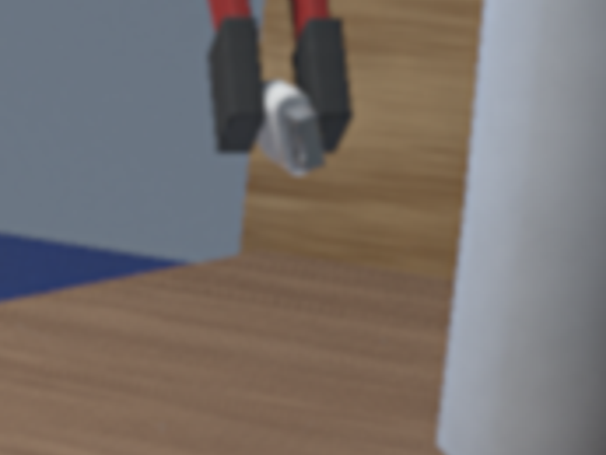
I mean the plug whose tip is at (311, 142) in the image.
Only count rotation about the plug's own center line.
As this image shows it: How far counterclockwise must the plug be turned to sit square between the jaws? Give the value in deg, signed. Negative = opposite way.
-18
